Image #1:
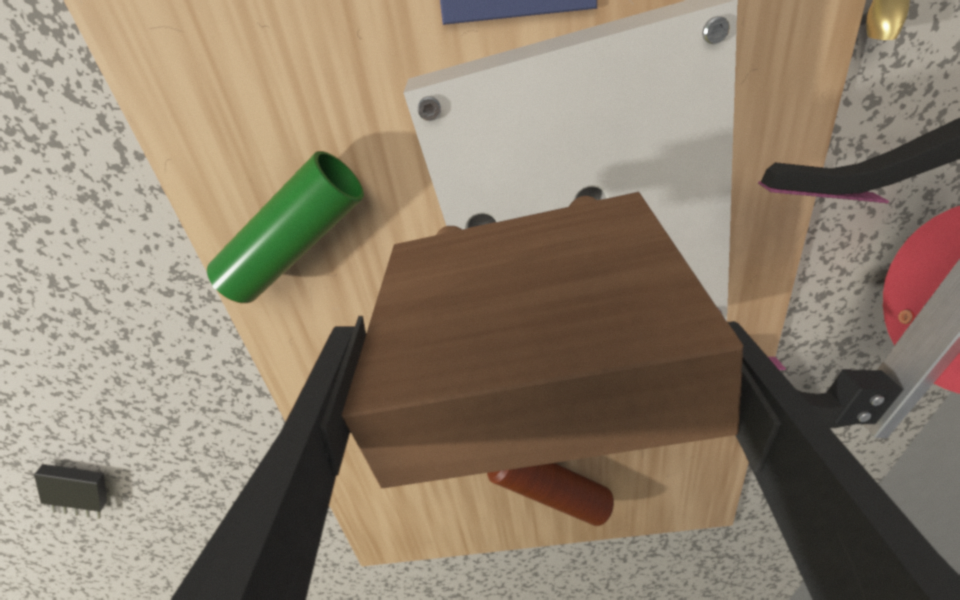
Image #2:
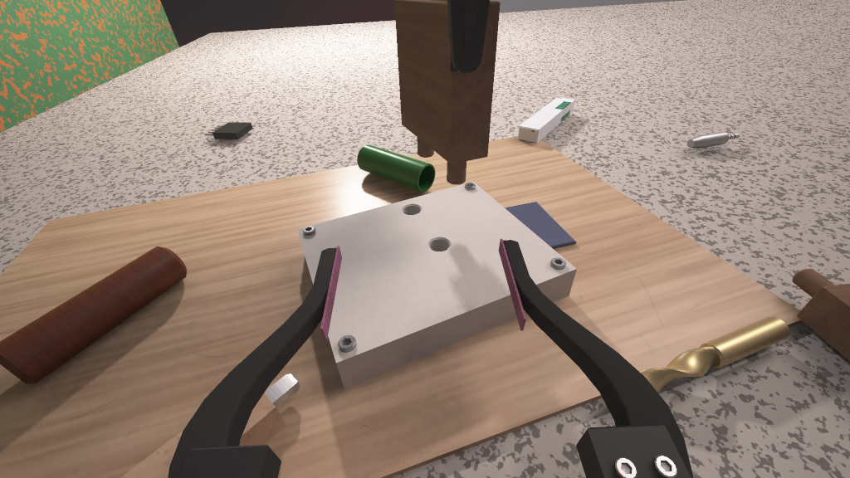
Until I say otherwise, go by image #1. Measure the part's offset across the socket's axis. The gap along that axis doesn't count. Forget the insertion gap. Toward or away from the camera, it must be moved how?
Away from the camera
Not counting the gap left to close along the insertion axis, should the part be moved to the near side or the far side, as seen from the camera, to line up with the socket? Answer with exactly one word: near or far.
far
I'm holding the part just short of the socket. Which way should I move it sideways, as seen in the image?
Right.
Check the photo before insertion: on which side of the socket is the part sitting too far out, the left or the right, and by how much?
The left, 6.0 mm
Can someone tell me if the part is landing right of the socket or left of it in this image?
It's landing left of it.
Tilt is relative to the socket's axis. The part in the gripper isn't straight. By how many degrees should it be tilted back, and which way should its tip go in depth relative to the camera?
2°, tip toward the camera
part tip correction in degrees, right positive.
-2
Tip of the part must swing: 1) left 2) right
1
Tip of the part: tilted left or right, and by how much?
Right by 2°
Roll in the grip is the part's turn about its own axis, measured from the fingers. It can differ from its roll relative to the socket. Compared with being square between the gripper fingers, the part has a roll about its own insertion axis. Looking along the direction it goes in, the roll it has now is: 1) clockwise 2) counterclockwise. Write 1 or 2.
2
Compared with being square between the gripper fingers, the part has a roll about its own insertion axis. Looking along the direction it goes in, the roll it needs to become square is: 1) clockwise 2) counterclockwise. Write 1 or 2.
1
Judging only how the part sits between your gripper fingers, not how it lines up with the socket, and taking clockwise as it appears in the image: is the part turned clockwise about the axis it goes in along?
No
